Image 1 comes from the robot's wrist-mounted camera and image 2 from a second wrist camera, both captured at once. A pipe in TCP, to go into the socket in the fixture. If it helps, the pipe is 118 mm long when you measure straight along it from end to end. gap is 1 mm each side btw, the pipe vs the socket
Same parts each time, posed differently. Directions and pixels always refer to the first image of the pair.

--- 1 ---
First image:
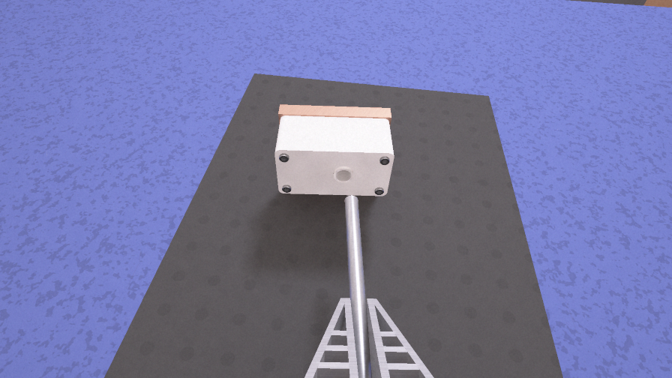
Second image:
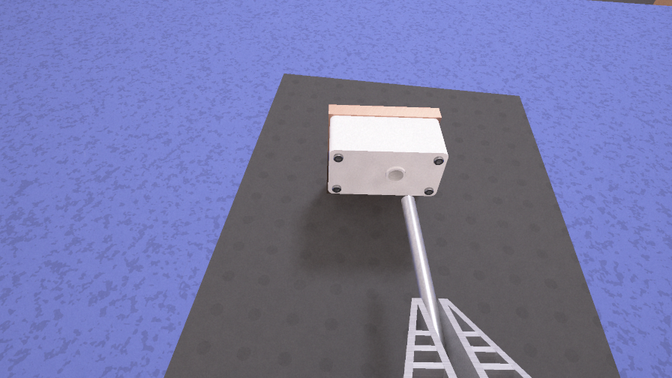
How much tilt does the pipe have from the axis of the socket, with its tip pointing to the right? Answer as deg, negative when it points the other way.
-1
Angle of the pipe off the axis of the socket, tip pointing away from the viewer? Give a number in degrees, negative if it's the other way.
1
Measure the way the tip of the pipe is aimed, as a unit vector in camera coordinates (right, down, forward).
[-0.02, -0.72, 0.69]

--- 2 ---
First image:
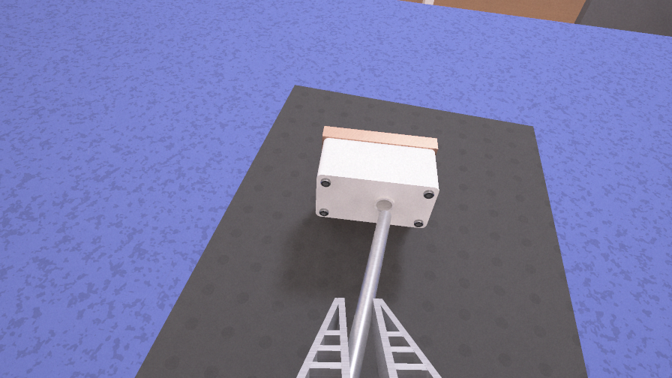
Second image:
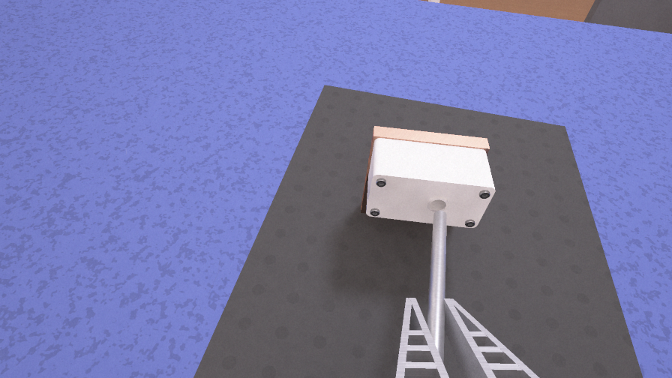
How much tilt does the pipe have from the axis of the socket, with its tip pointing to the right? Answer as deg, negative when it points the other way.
7
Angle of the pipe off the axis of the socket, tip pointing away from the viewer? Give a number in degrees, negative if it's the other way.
11
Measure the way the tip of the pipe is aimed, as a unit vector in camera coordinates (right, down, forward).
[0.24, -0.58, 0.78]

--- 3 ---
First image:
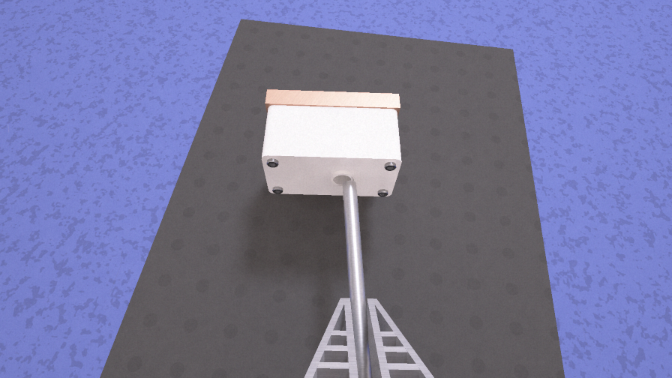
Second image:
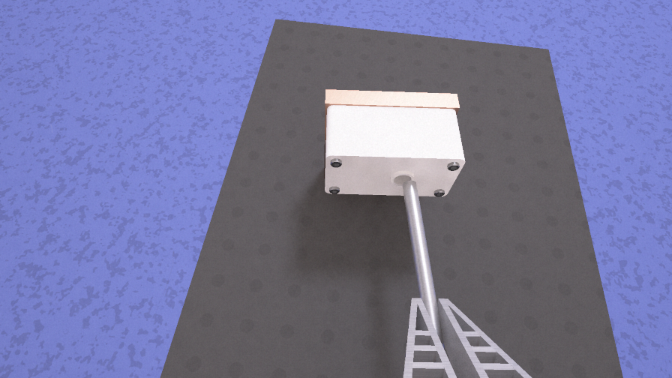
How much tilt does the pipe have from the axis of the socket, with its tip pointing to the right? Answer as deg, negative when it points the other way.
-3
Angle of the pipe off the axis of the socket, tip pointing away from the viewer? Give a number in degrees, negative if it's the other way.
0
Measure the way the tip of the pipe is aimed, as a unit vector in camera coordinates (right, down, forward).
[-0.04, -0.86, 0.50]
